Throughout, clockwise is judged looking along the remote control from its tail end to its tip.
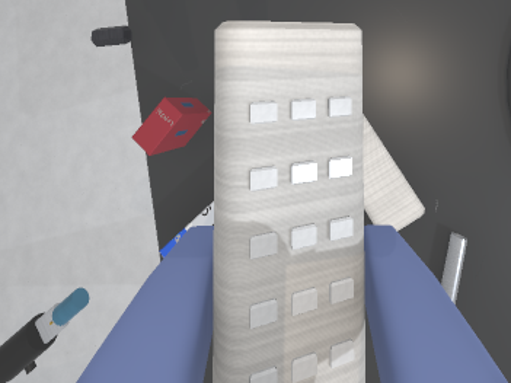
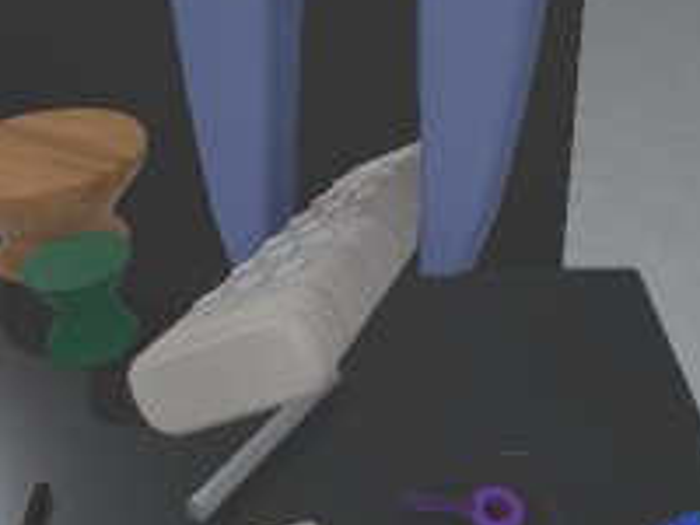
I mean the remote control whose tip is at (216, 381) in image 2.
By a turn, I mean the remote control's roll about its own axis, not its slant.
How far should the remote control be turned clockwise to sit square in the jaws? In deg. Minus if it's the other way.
-20

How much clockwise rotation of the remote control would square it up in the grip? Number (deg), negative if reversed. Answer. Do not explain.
-20

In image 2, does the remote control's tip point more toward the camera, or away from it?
toward
